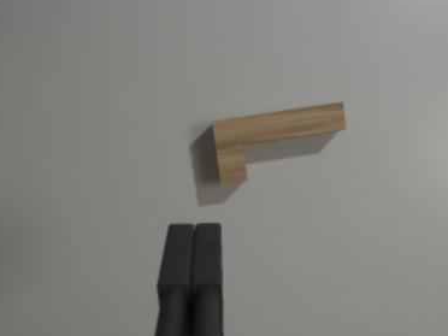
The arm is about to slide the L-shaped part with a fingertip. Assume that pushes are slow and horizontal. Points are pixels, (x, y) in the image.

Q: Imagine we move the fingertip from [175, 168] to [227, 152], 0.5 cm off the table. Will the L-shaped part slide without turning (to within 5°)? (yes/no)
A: yes
